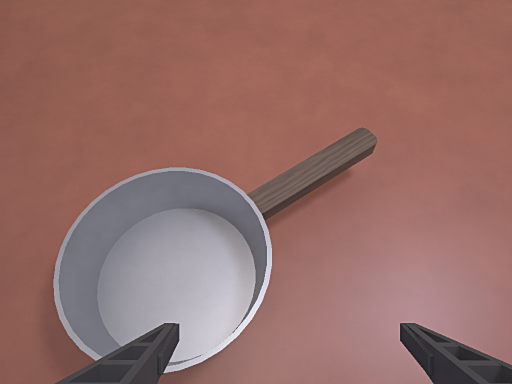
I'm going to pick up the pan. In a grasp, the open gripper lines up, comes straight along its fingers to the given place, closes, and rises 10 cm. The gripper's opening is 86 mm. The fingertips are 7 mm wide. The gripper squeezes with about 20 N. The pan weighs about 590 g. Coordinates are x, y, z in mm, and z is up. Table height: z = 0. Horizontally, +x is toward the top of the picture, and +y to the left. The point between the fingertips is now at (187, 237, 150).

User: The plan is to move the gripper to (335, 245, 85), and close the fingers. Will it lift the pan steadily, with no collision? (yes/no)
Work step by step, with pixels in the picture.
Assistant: Open fingertips: (206, 144) and (321, 143)
Their height above the table: 85 mm
Way in: clear.
Between the pads: nothing. They close 57 mm to the side of it.
Answer: no
